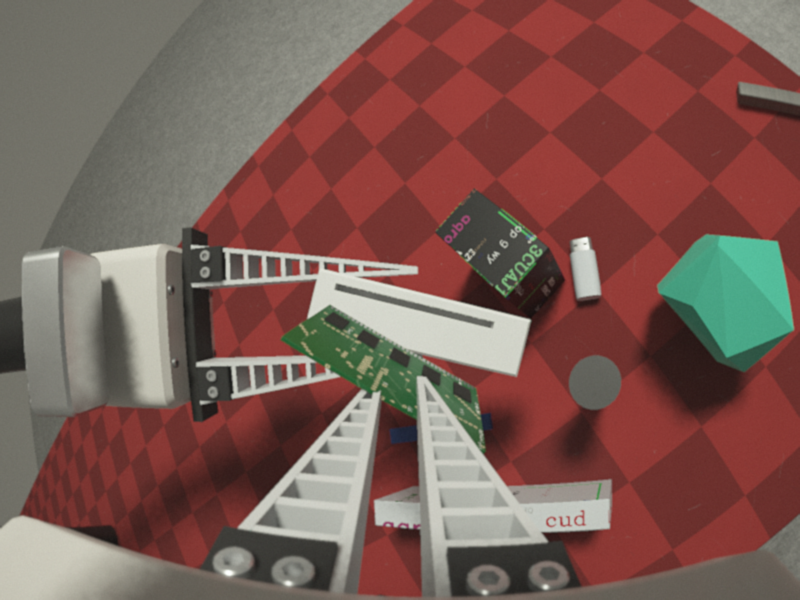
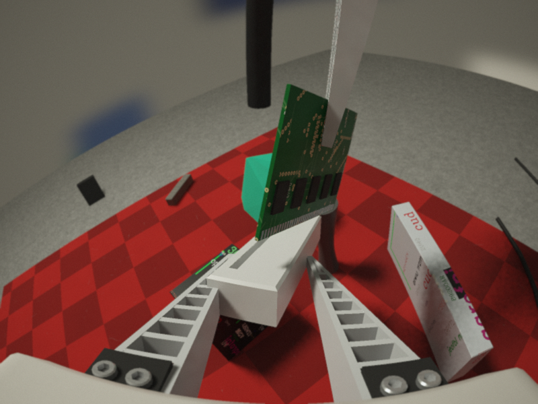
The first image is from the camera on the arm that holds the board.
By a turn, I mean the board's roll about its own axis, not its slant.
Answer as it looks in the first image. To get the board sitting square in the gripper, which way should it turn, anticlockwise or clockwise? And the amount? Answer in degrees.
anticlockwise, 27°
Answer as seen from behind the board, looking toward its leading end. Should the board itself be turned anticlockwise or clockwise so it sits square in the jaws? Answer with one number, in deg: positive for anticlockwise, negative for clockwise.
27
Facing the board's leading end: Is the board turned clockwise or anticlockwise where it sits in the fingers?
anticlockwise
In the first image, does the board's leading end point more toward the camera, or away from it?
away
